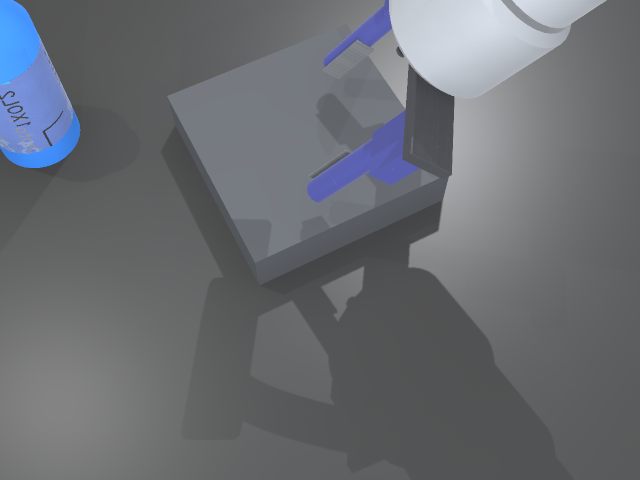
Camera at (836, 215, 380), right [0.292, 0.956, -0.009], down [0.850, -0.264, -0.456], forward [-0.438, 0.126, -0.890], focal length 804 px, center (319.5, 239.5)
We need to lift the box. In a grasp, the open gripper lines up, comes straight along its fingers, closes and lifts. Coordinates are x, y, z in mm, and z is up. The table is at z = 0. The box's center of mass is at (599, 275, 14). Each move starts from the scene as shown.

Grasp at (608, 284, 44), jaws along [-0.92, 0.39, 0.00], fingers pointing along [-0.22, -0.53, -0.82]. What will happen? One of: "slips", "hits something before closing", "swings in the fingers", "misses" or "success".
misses

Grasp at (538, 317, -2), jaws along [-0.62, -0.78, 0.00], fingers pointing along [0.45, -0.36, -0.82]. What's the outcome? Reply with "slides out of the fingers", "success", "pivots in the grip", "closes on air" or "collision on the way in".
collision on the way in
